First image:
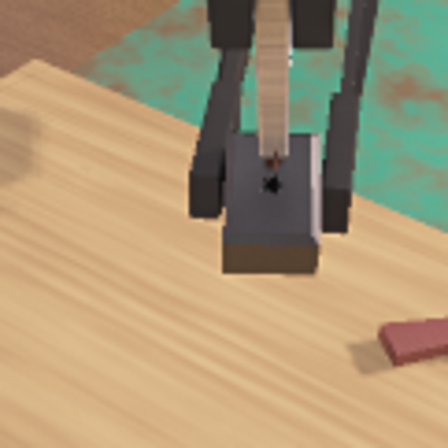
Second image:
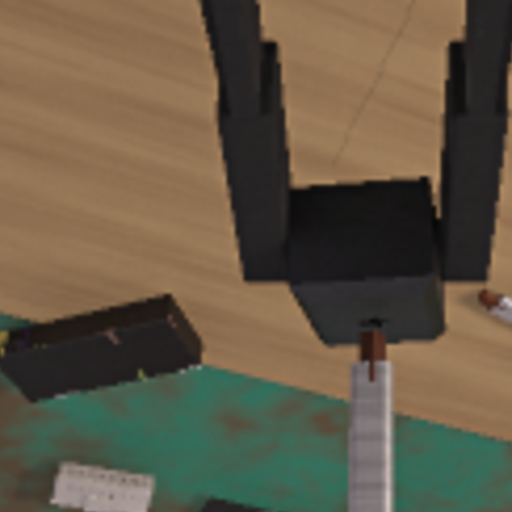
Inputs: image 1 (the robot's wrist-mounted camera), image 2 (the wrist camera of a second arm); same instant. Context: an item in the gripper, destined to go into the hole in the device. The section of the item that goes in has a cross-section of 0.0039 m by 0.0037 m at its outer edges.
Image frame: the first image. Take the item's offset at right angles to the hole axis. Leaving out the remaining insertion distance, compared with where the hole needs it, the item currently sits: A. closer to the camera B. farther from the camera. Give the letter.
B
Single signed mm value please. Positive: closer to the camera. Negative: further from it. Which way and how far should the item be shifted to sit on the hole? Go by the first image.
3.6
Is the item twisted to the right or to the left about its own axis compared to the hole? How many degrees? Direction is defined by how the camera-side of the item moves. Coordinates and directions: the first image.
Can't tell exactly from this view: somewhere between 27.0° left and 25.0° right. I'd look again from closer, or from another side.
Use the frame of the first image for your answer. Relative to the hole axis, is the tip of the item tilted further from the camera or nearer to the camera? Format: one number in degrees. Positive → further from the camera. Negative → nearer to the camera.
0.3
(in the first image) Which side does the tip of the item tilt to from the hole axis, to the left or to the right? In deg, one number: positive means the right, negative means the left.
2.0
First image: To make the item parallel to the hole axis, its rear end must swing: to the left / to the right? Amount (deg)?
2.0° right
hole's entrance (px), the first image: [272, 184]
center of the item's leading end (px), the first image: [273, 163]
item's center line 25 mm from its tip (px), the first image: [273, 96]
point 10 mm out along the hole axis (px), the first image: [273, 160]
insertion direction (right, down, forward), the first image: [-0.02, 0.50, 0.86]
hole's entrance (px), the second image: [372, 323]
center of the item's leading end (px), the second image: [371, 333]
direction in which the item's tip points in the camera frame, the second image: [0.00, -0.98, 0.19]
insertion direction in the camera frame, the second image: [-0.03, -0.98, 0.20]
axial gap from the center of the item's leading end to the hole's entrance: 2.6 mm
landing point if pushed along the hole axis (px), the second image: [370, 316]
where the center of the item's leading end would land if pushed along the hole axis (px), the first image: [273, 169]
